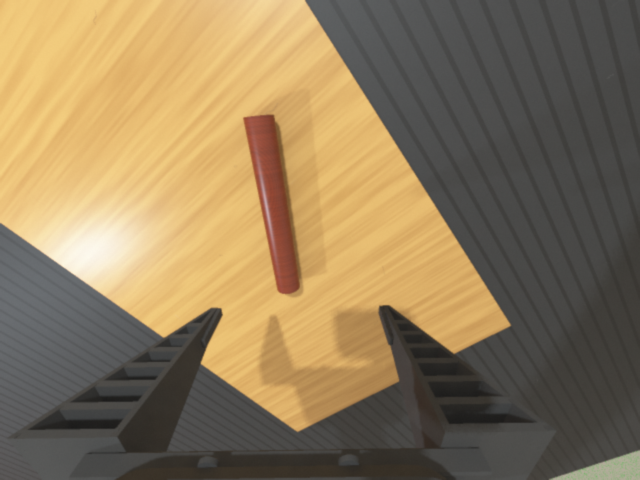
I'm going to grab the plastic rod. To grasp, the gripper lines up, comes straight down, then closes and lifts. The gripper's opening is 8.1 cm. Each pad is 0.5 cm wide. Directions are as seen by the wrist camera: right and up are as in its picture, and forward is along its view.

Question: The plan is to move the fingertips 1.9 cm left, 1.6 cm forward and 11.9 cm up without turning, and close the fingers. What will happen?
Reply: The fingers miss it, and close on air.
